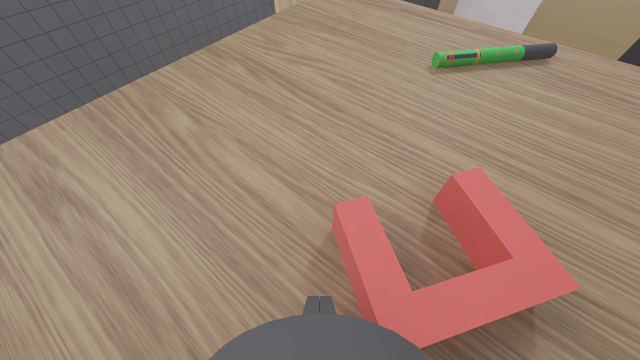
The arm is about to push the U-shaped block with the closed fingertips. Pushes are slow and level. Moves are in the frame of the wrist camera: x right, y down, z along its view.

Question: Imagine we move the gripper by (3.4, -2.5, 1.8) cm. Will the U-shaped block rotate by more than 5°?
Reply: Yes

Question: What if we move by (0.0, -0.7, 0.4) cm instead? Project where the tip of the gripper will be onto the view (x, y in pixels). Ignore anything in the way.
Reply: (319, 289)

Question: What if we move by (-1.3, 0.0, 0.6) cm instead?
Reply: (295, 299)

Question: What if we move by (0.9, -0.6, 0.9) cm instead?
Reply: (335, 287)

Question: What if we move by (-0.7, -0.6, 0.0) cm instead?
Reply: (306, 294)

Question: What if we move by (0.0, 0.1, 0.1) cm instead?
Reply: (319, 306)
